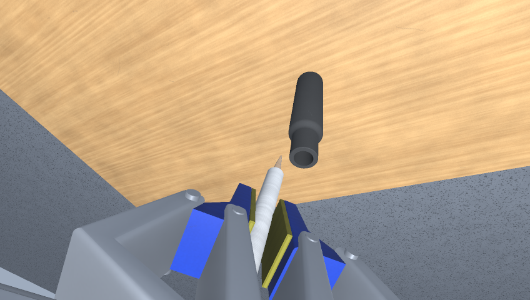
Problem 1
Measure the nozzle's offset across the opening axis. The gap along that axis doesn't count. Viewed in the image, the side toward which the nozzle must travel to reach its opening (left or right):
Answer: Right

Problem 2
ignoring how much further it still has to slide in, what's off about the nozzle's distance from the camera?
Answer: it's too close

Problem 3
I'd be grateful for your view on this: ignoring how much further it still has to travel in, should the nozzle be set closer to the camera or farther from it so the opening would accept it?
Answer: farther

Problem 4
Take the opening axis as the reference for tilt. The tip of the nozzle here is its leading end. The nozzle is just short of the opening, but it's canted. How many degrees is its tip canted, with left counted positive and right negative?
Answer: -3°

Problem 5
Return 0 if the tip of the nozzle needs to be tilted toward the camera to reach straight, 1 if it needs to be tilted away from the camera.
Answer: 0
